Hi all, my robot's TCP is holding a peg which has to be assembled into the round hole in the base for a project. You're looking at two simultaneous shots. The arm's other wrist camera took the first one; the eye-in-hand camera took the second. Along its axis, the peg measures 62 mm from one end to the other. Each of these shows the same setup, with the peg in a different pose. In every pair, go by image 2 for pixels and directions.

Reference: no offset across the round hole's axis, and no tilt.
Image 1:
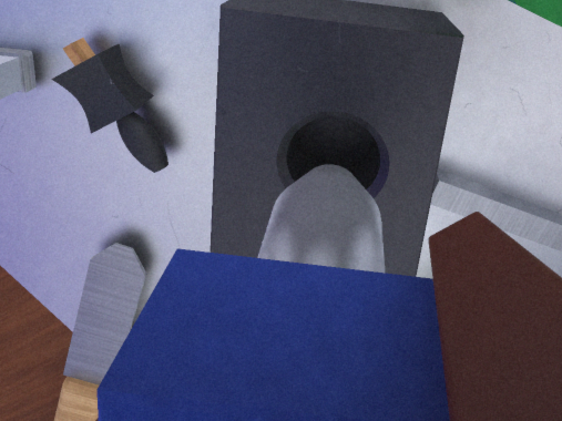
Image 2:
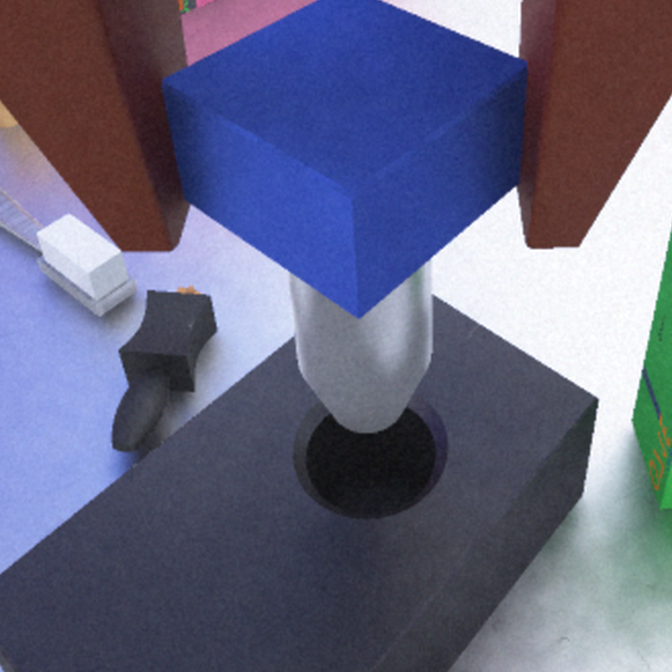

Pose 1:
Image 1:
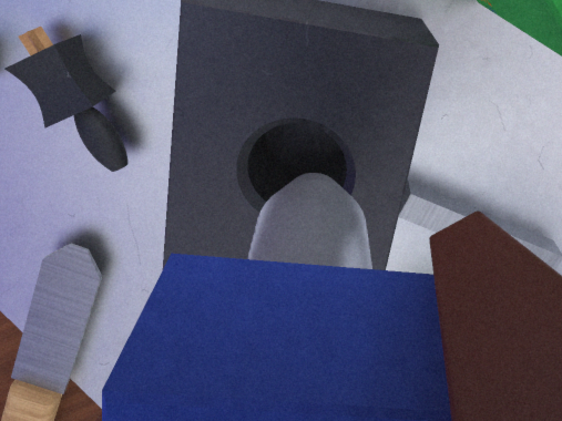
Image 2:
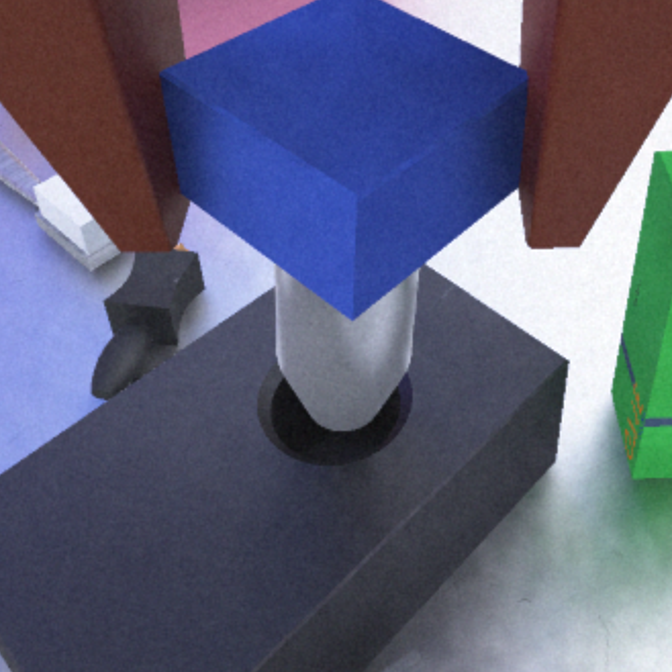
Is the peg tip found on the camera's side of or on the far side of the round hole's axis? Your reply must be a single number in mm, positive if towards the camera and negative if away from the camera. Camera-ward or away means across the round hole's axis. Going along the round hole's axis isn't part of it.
+4.9

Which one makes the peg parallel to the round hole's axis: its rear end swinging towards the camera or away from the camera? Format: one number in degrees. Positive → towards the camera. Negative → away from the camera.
-1
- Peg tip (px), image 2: (343, 398)
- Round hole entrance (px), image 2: (335, 396)
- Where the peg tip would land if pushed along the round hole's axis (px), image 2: (345, 420)

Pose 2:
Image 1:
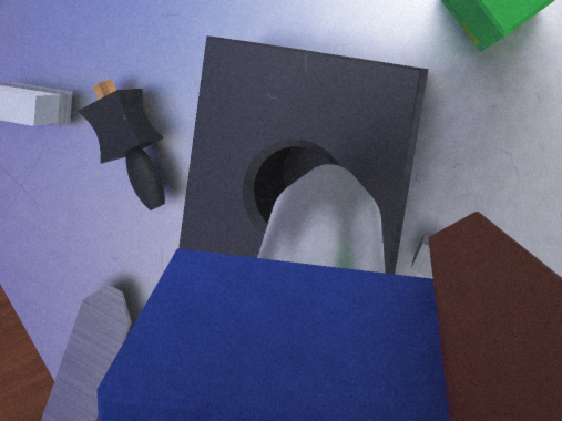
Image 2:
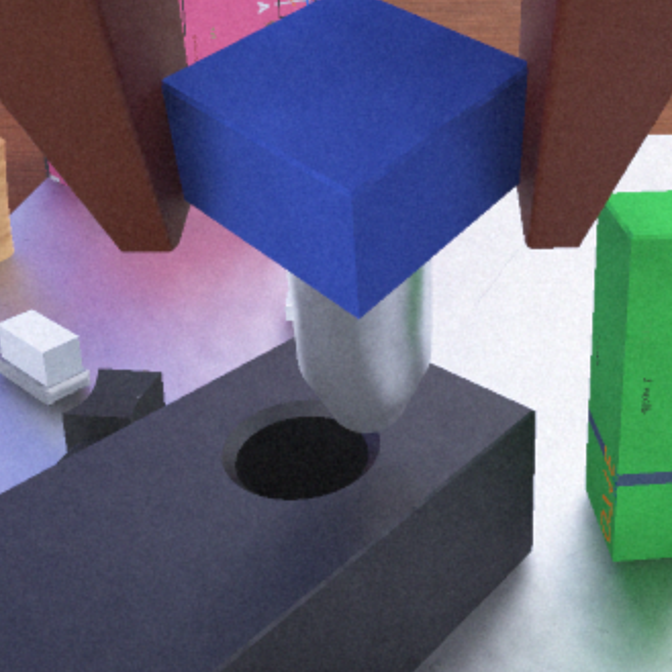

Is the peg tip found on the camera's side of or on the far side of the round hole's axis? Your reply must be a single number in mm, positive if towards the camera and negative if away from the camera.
+3.6

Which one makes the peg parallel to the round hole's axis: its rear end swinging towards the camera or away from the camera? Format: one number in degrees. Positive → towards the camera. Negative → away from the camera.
-19
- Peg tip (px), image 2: (367, 400)
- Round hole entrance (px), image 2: (301, 445)
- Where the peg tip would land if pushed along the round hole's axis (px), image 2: (369, 454)

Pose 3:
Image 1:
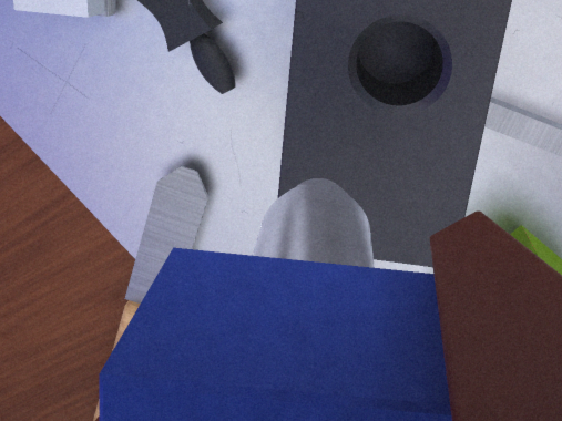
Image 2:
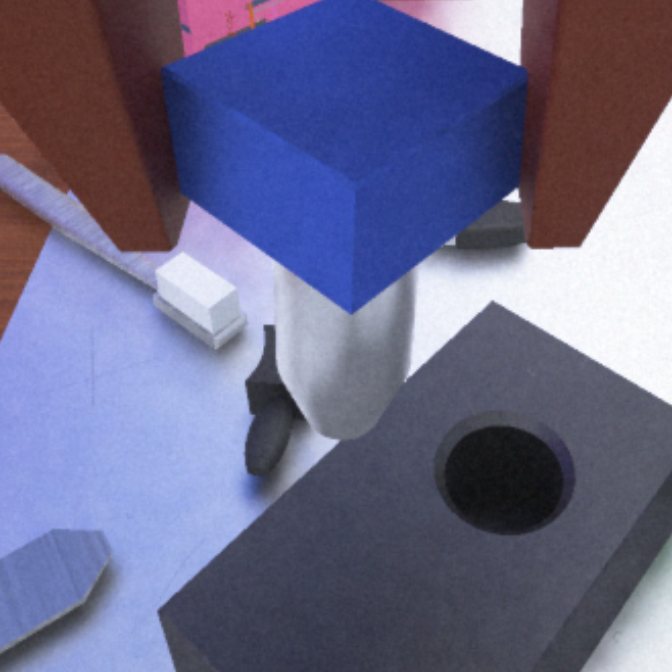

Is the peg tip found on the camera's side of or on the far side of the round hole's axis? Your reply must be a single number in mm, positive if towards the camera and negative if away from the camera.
+9.2

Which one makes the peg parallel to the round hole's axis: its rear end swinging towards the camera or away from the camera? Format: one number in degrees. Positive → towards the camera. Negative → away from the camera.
0
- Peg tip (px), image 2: (343, 407)
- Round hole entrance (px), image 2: (504, 468)
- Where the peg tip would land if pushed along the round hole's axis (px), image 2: (351, 514)
